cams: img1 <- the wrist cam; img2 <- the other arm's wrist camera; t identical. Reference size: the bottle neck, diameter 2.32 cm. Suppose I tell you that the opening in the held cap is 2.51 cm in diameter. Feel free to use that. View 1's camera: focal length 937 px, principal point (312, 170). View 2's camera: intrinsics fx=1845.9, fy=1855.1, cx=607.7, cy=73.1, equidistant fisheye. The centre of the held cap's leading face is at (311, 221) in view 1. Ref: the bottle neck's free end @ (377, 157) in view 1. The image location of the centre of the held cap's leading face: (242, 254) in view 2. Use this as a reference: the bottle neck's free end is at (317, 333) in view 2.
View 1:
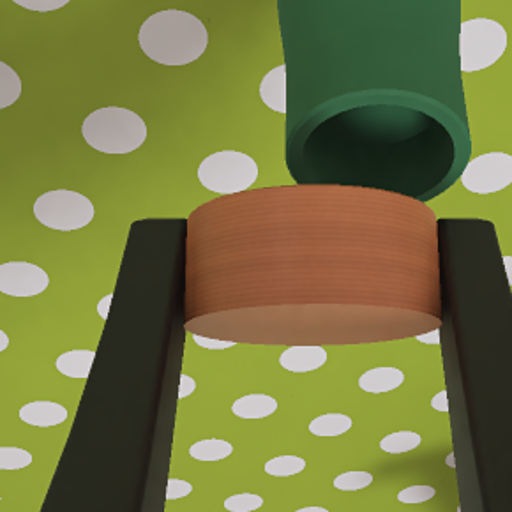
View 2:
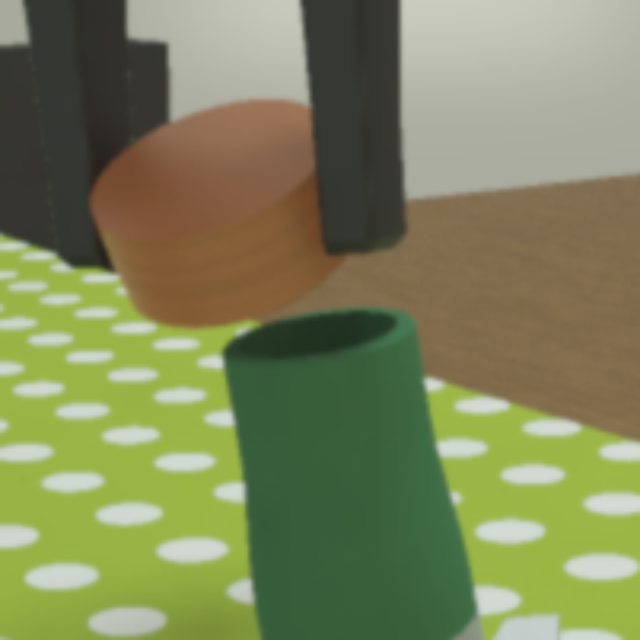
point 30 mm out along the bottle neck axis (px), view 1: (391, 376)
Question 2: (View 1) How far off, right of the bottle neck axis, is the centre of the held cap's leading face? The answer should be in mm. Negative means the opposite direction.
-8
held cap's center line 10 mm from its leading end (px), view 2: (215, 183)
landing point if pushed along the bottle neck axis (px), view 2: (256, 335)
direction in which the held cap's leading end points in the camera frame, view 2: [0.21, 0.86, 0.47]
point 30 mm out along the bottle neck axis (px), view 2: (277, 78)
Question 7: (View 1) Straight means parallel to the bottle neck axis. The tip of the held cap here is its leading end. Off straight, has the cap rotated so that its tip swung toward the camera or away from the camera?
Toward the camera
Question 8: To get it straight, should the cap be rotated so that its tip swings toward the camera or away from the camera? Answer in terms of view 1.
Away from the camera
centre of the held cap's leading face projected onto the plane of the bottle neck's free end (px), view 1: (311, 157)
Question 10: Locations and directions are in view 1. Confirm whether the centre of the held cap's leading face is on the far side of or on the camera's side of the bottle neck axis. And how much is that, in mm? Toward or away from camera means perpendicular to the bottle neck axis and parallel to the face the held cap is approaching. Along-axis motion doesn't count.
0 mm
